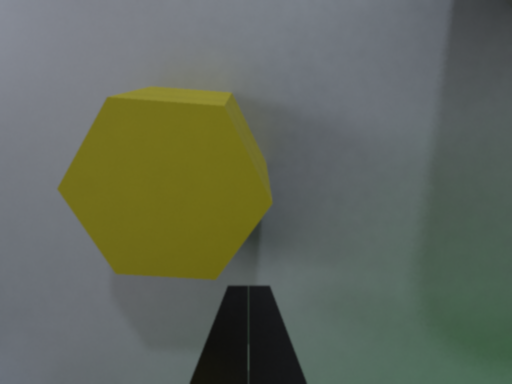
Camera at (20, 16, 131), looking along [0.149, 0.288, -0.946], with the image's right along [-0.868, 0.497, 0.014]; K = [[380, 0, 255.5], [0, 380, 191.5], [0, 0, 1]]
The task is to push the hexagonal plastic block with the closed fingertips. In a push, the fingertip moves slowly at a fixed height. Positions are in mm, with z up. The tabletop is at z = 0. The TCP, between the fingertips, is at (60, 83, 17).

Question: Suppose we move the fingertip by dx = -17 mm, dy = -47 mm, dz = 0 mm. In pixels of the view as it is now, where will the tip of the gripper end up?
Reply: (219, 159)

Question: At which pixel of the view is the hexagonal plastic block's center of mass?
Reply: (180, 173)

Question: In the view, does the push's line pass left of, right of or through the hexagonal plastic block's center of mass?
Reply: Right of it

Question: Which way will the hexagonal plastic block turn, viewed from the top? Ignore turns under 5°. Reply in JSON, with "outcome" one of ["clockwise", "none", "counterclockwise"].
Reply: {"outcome": "counterclockwise"}
